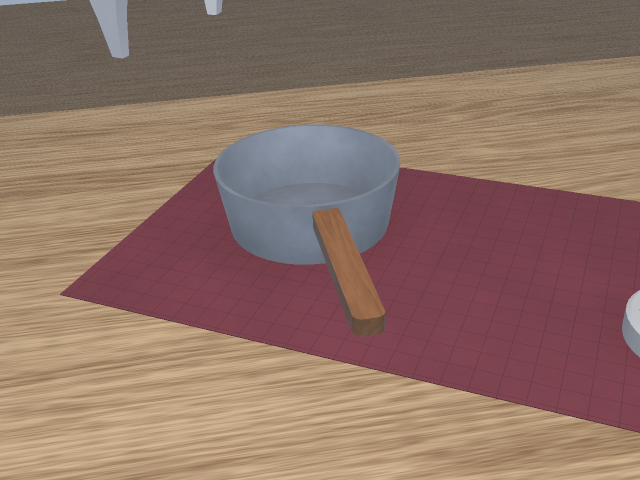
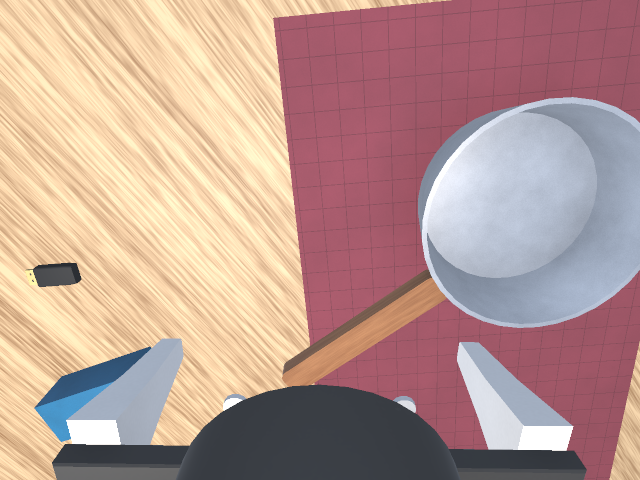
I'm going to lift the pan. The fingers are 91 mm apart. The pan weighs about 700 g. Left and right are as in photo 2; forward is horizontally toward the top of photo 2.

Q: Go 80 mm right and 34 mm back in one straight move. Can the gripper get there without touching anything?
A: Yes
